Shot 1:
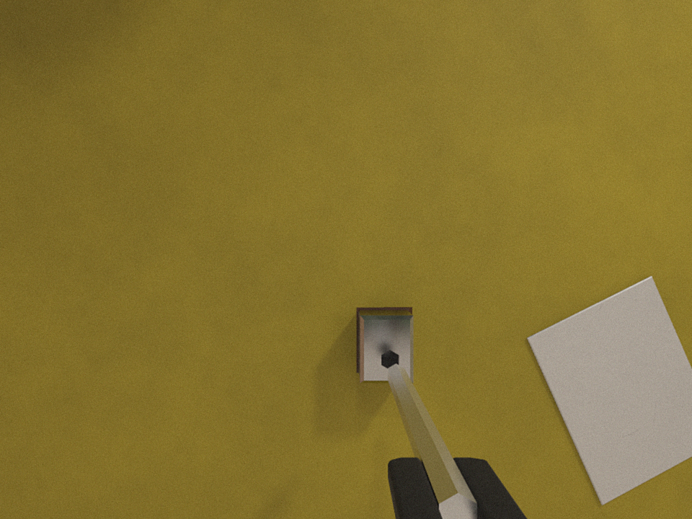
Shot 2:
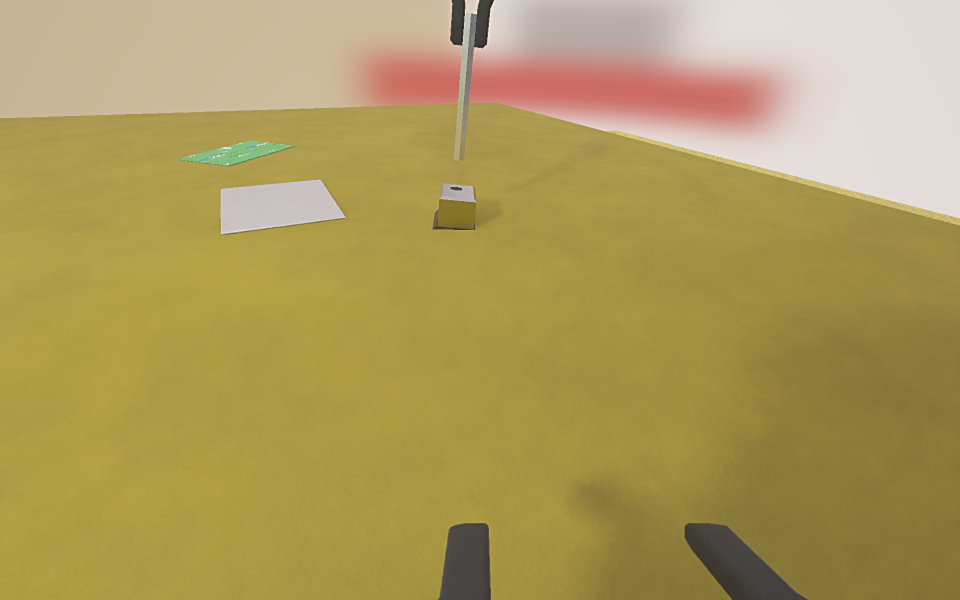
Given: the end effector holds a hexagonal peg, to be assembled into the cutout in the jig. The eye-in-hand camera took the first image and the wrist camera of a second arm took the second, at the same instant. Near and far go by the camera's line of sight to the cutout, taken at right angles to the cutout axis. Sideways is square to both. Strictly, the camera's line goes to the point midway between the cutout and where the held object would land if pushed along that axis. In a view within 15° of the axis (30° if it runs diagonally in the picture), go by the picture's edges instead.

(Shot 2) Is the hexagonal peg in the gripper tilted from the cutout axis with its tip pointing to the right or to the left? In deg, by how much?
0 deg
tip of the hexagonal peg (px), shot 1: (396,373)
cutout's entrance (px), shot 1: (390,360)
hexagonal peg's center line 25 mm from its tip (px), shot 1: (407,399)
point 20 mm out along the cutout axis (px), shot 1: (396,375)
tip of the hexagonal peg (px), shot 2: (458,159)
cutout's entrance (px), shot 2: (456,188)
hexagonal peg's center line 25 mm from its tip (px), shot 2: (462,115)
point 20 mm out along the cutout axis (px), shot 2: (459,155)
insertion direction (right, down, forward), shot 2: [-0.11, 0.86, 0.49]
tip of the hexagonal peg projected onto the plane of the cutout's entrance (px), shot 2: (456,188)
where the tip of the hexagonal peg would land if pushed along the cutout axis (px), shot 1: (390,360)
